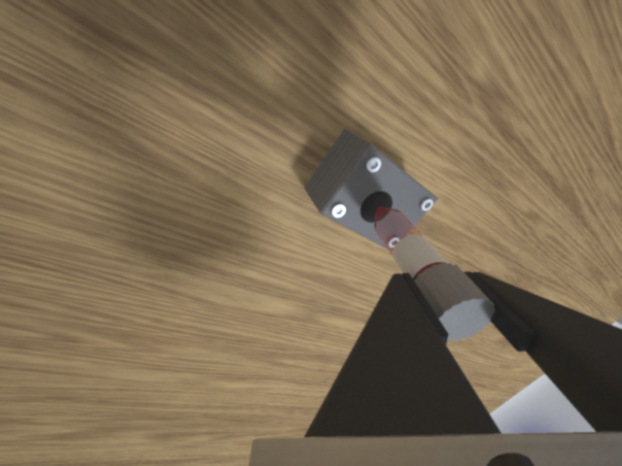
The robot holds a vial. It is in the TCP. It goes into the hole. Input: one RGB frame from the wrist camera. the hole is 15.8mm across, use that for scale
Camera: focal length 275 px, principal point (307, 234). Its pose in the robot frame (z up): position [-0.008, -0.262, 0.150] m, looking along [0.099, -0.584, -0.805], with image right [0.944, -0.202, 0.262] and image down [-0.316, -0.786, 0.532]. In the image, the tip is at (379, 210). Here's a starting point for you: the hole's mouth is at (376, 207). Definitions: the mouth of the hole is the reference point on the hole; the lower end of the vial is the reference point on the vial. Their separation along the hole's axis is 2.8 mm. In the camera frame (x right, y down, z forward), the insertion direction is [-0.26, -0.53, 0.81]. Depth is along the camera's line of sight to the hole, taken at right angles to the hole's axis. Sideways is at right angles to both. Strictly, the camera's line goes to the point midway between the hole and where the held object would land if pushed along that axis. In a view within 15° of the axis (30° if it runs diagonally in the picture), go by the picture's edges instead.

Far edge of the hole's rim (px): (385, 216)
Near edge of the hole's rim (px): (366, 197)
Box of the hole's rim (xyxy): [360, 191, 392, 222]
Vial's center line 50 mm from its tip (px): (440, 289)
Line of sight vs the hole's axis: 40°
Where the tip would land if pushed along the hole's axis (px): (376, 207)
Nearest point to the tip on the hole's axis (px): (379, 210)

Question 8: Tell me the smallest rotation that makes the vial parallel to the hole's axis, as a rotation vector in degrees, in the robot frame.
[3, 7, 0]

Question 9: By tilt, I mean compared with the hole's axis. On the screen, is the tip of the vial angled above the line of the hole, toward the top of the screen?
Yes

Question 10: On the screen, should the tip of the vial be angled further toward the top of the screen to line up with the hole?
No

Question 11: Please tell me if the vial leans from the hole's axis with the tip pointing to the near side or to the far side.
Far side

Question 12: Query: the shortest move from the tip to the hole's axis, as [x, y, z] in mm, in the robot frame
[0.0, -0.1, 0.0]
